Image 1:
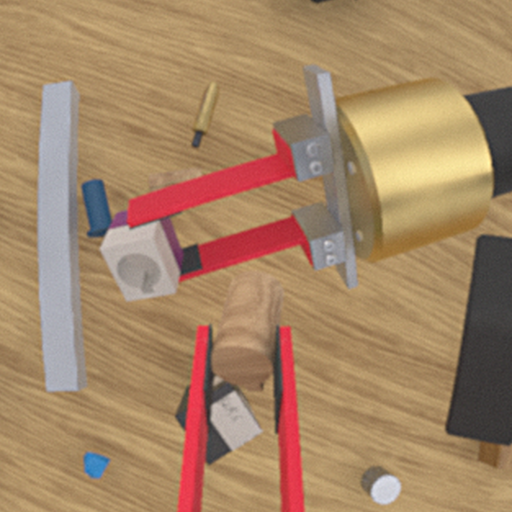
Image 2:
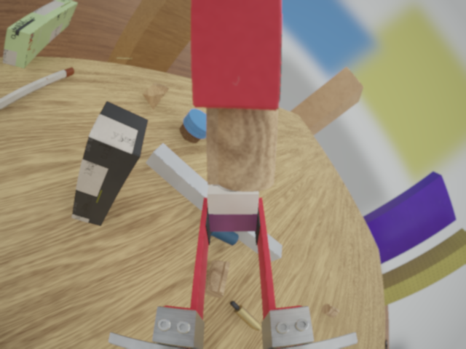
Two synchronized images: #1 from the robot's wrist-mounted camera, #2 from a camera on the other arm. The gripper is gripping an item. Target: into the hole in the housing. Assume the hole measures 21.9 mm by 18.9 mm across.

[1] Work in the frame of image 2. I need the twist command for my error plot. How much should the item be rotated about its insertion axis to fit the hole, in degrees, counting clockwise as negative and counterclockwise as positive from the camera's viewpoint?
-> -9°
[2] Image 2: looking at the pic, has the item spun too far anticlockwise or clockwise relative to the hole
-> anticlockwise
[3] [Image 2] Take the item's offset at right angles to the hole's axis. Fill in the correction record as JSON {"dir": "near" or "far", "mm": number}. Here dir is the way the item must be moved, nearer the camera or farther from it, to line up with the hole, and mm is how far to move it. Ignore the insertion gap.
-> {"dir": "far", "mm": 50.4}
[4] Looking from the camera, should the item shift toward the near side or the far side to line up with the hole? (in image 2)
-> Far side
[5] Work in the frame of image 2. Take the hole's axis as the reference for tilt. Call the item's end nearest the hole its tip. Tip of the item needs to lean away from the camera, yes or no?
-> Yes
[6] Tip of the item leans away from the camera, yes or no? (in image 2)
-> No
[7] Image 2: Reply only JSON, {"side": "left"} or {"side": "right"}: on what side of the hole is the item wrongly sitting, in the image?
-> {"side": "right"}
